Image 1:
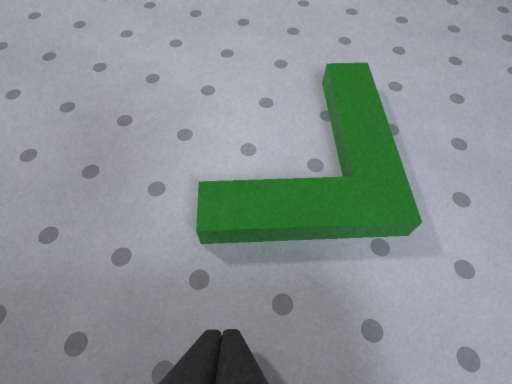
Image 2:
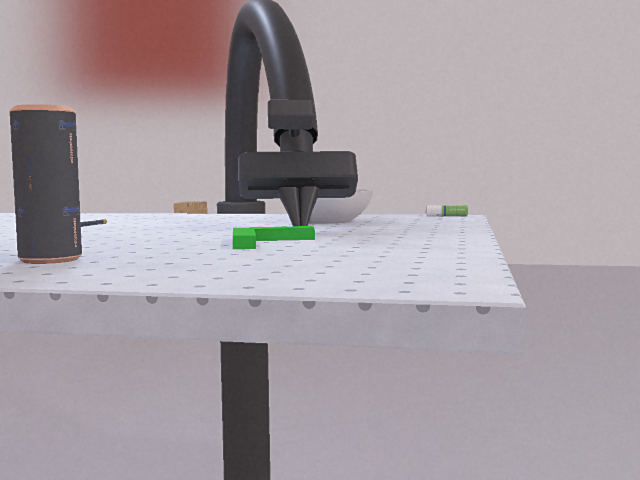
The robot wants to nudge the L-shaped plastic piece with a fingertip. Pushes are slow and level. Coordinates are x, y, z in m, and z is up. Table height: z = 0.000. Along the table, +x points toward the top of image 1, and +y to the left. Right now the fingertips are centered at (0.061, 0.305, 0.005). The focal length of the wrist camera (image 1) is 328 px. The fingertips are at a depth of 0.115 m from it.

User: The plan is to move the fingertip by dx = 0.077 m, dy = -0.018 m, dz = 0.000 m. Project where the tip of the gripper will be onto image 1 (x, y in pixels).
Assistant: (269, 167)

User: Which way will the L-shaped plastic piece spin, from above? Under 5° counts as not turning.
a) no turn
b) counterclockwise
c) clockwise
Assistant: c

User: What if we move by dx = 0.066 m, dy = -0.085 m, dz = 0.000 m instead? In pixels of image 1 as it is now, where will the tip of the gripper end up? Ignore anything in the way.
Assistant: (416, 188)

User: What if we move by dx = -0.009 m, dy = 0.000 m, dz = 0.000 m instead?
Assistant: (220, 375)

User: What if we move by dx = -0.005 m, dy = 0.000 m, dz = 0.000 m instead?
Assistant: (221, 363)
